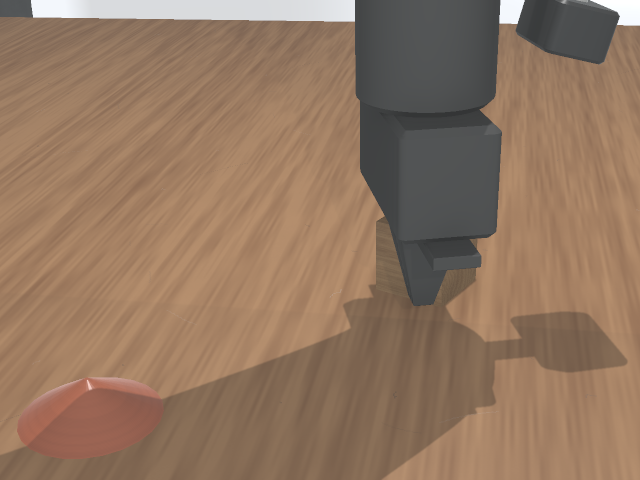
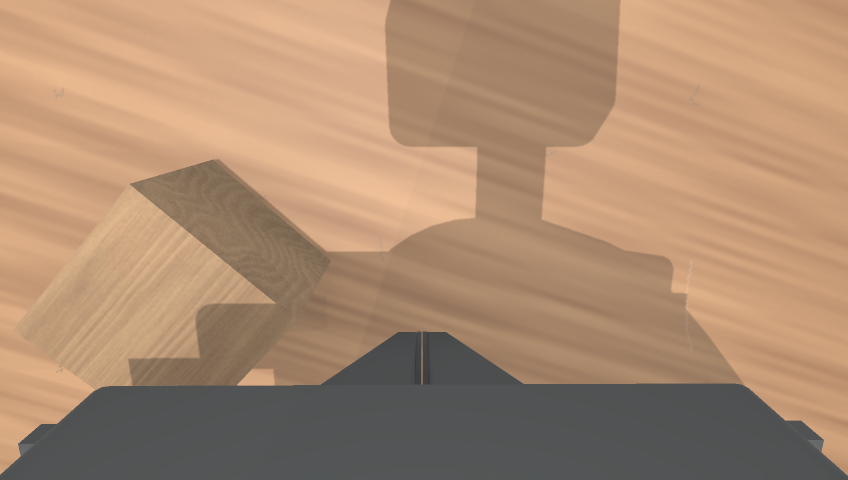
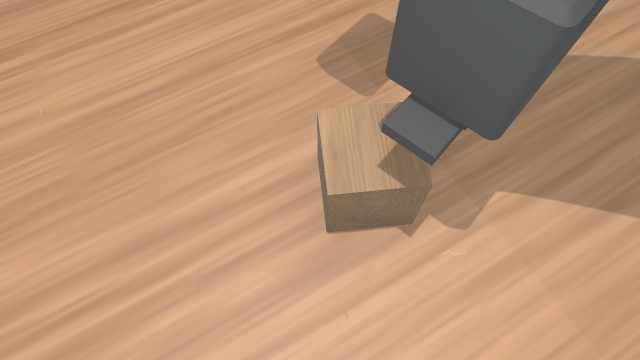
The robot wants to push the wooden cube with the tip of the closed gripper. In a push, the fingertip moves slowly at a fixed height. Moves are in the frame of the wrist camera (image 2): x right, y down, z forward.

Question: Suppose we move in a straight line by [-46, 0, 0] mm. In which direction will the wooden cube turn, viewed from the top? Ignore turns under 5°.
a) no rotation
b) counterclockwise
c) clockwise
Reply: c

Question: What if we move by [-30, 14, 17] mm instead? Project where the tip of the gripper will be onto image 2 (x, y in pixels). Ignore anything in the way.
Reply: [316, 385]

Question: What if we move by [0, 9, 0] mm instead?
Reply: [422, 383]

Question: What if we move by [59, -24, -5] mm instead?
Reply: [669, 254]
